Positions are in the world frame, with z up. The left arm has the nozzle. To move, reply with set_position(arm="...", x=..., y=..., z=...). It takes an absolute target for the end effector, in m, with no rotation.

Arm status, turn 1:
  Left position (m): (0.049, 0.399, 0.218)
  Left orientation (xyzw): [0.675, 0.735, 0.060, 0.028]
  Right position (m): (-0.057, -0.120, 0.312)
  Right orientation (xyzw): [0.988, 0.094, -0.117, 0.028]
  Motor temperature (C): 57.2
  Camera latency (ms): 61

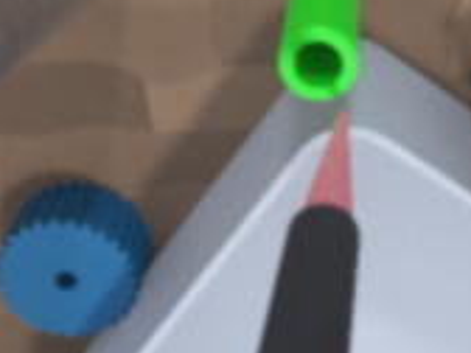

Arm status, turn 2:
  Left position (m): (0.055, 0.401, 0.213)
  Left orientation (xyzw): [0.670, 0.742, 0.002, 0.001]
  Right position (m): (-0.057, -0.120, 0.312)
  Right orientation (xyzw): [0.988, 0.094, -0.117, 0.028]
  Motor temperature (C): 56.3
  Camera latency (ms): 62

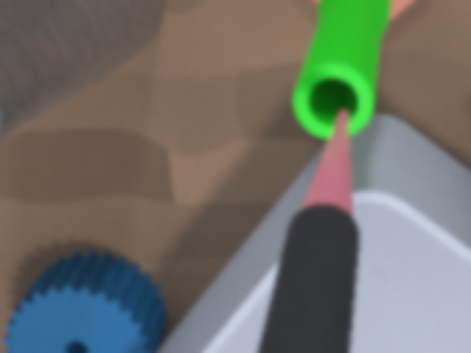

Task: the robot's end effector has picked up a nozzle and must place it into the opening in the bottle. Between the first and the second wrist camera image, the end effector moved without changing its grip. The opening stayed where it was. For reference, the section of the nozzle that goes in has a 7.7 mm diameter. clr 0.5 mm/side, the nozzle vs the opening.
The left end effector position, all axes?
(0.055, 0.401, 0.213)

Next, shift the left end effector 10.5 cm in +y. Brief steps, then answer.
Now at (0.055, 0.401, 0.213)
Move by (0.000, 0.105, 0.000)
x: 0.055 + 0.000 = 0.055
y: 0.401 + 0.105 = 0.506
z: 0.213 + 0.000 = 0.213
Answer: set_position(arm="left", x=0.055, y=0.506, z=0.213)
